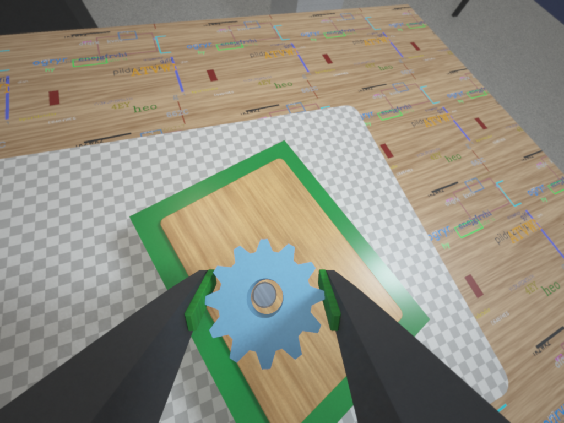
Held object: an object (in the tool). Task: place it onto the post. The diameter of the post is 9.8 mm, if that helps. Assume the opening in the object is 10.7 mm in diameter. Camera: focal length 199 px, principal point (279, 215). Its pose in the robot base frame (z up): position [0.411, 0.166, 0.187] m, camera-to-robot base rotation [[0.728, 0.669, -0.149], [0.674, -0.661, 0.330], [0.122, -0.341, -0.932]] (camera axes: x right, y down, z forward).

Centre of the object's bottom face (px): (266, 296)
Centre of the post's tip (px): (264, 294)
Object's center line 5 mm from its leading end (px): (266, 296)
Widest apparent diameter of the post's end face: 23 px
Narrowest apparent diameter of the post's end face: 21 px
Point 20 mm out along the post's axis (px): (268, 296)
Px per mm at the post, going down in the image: 2.7
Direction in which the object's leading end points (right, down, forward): [0.00, 0.34, 0.94]
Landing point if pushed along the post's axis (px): (264, 295)
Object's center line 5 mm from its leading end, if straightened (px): (267, 296)
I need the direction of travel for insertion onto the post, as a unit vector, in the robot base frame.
[0.00, 0.00, -1.00]
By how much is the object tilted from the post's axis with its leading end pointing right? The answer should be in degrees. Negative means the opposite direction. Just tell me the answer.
7
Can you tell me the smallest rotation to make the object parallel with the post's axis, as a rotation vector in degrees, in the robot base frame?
[-5, 5, 0]
